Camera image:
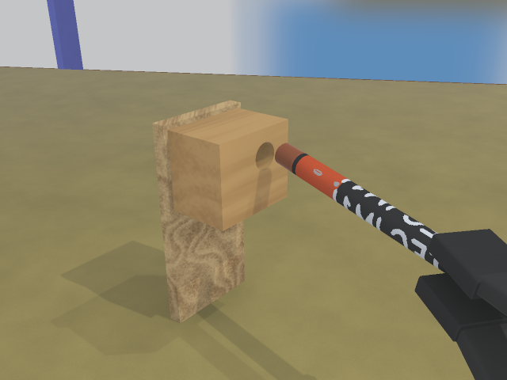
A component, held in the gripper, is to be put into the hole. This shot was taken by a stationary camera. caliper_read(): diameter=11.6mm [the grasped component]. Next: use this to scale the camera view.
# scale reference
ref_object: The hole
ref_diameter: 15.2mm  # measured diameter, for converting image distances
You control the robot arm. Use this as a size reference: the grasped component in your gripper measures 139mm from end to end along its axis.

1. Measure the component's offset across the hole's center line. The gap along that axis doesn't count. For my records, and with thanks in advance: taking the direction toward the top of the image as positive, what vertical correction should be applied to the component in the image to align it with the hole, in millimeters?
-4.2 mm

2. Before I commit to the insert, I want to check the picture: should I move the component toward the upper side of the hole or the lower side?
Move it toward the lower side in the picture.

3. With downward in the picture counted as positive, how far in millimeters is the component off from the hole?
-4.2 mm

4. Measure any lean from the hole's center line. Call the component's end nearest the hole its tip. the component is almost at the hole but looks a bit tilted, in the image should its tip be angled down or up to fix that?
its tip should be angled down.

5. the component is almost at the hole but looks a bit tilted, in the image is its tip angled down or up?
its tip is angled up.

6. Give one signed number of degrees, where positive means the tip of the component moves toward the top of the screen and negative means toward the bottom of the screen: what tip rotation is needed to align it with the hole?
-13

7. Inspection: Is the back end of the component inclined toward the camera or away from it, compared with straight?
The back end is inclined 7° toward the camera.

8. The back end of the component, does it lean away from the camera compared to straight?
No

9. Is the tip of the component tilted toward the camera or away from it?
away
